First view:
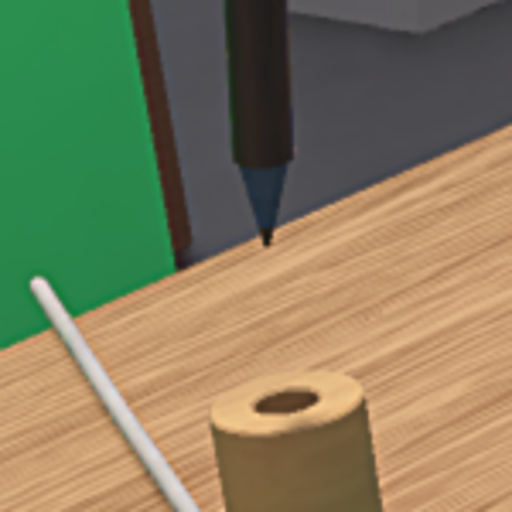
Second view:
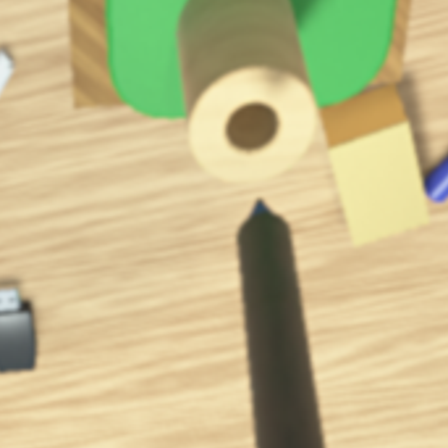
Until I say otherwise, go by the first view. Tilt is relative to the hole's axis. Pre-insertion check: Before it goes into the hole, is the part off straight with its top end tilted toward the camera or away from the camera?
Its top end is tilted 5° toward the camera.
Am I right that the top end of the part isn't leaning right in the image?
No
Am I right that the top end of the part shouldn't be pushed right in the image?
Yes
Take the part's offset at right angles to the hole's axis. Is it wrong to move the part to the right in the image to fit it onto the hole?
Yes
